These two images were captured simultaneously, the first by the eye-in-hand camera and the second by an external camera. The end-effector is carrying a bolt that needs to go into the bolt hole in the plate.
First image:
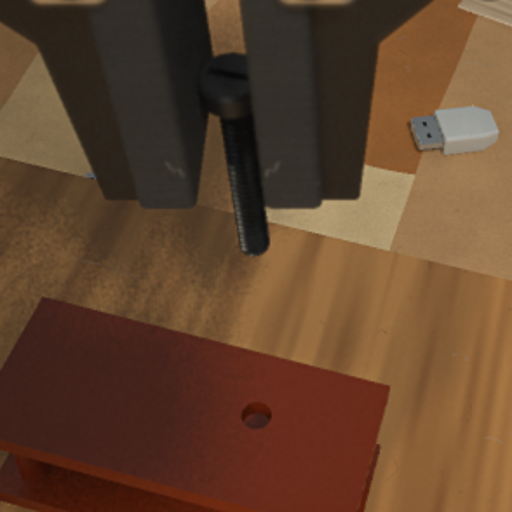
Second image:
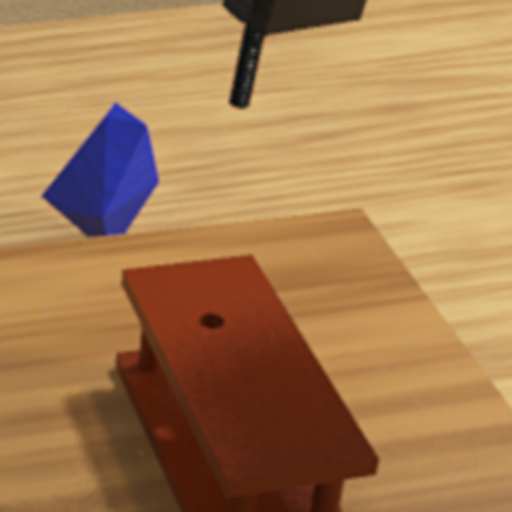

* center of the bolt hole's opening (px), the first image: [256, 415]
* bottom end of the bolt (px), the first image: [255, 245]
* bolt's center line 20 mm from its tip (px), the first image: [240, 144]
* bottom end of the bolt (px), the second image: [238, 104]
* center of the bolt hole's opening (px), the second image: [211, 321]
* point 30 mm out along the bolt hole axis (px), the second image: [226, 181]
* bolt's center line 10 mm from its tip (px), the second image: [249, 52]
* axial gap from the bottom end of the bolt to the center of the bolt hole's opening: 45.1 mm
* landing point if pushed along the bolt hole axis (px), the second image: [215, 319]
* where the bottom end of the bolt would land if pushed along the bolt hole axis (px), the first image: [256, 420]
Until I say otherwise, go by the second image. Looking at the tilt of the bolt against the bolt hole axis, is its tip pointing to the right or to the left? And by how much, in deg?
5° left
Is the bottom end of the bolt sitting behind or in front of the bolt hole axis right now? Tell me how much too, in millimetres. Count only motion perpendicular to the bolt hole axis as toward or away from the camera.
0.5 mm behind
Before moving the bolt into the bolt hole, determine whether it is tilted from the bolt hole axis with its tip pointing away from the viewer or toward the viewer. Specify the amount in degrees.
2° away
